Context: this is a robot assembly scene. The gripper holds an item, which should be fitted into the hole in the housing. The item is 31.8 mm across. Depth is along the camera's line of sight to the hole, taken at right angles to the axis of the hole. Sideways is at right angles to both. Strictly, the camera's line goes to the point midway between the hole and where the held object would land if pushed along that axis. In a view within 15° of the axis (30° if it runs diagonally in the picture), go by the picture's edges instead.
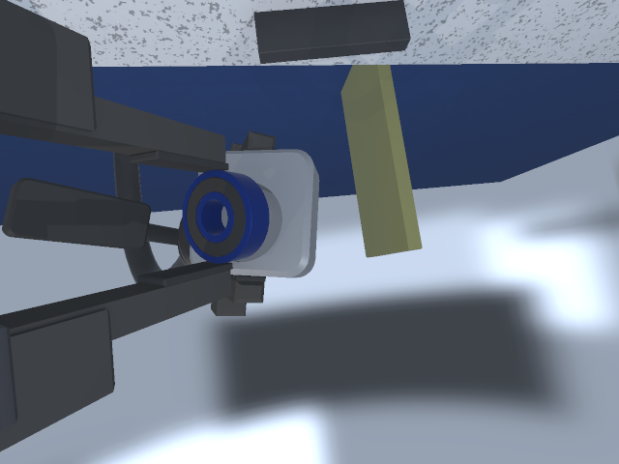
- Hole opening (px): (242, 220)
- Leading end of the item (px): (233, 216)
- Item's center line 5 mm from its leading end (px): (223, 217)
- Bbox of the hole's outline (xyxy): [204, 181, 282, 261]
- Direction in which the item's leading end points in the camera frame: [0.46, -0.07, 0.89]
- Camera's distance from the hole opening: 11.9 cm
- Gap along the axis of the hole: 8 mm
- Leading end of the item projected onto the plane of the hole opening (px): (242, 220)
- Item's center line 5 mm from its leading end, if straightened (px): (227, 213)

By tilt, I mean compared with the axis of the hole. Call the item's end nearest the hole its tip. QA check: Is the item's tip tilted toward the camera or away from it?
The tip is tilted 10° toward the camera.

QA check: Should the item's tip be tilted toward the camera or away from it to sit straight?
The tip should be tilted 10° away from the camera.

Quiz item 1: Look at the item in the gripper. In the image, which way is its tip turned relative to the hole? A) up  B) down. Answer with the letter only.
A

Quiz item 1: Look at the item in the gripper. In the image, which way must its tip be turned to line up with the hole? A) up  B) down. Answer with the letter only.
B
